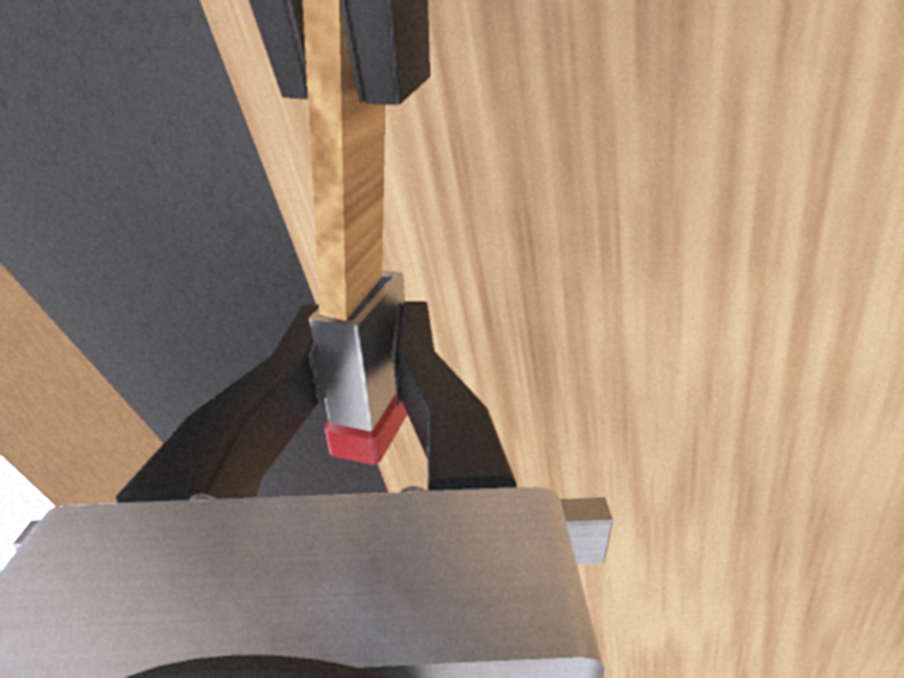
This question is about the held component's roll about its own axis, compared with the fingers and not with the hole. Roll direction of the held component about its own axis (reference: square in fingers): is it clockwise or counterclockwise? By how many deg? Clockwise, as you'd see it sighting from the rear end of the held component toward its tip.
7 deg counterclockwise

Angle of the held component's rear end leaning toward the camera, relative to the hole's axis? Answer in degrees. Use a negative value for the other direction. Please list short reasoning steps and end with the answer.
If it were straight, the held component would be seen about 63° from end-on
It's seen about 60° from end-on
Its rear end leans 63 - 60 = 3° toward the camera, so its tip points away from the camera
=> 3

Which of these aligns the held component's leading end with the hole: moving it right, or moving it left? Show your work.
Tip at (353, 294), hole at (359, 293)
Gap along the axis ≈ 1.7 mm
Pushed straight in, it lands at (353, 300)
Its miss has a component of 6.7 px left
Scale that way ≈ 3.78 px/mm
Offset = 6.7 / 3.78 = 1.8 mm
=> right

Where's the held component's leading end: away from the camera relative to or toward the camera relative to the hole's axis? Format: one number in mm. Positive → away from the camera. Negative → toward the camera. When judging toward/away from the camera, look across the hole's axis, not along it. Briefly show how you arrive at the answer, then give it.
Tip at (353, 294), hole at (359, 293)
Gap along the axis ≈ 1.7 mm
Pushed straight in, it lands at (353, 300)
Its miss has a component of 5.9 px toward the camera
Scale that way ≈ 1.69 px/mm
Offset = 5.9 / 1.69 = 3.5 mm
=> -3.5

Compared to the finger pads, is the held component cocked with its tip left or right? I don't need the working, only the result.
left

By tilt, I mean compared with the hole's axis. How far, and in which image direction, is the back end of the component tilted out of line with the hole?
6° to the right

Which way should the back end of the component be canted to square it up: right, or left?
It should be canted left.

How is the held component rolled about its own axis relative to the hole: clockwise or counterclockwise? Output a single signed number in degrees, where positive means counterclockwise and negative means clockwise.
3

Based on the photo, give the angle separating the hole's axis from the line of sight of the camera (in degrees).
63

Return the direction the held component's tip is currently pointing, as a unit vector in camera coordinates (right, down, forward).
[-0.09, 0.82, 0.56]

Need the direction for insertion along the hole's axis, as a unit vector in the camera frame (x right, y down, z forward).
[0.02, 0.85, 0.53]
